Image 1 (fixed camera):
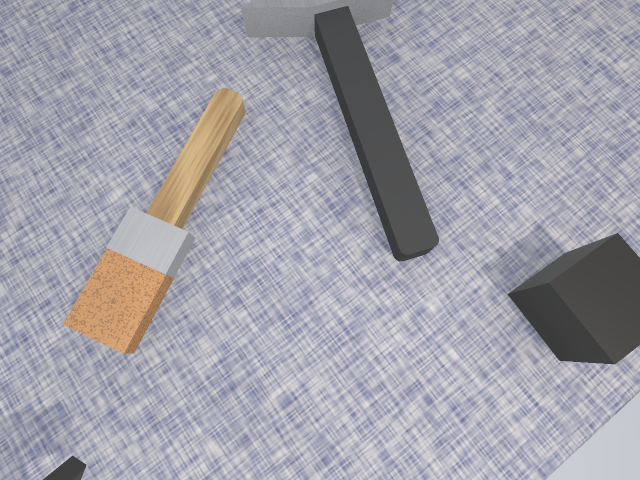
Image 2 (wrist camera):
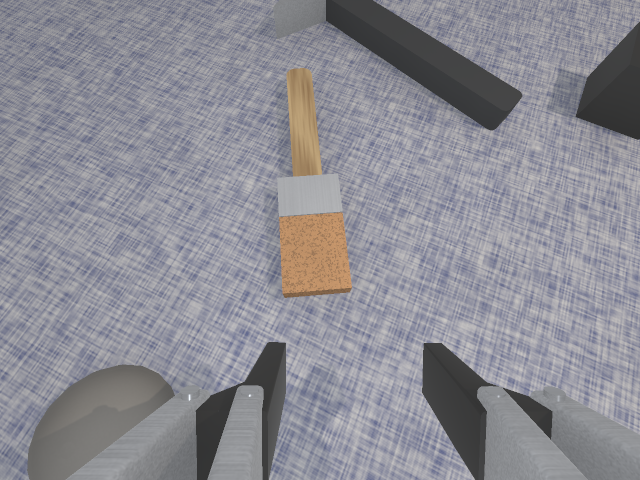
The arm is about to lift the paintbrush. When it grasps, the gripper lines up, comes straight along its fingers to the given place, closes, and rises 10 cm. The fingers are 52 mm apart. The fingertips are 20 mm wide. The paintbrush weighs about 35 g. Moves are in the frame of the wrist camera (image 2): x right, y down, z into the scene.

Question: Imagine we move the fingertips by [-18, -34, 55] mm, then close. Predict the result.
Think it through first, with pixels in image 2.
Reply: Open fingertips: [264, 266] and [358, 266]
Their height above the table: 11 mm
Way in: clear.
The fingers overlap it by 6 mm from their tips.
Width at the pads: 37 mm
Once gripped, the pads press on it about 5° from head-on.
Weight: about 35 g
Center of mass: [308, 184]
The pads can hold that.
Answer: It's held firmly, and lifts cleanly.

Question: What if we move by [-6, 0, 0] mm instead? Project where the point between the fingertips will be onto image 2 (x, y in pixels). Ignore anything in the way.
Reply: [338, 368]

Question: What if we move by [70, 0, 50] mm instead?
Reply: [475, 330]

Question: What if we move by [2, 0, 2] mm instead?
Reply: [357, 365]

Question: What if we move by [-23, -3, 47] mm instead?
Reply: [302, 326]

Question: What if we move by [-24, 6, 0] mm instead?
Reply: [292, 384]

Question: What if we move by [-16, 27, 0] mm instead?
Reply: [313, 438]
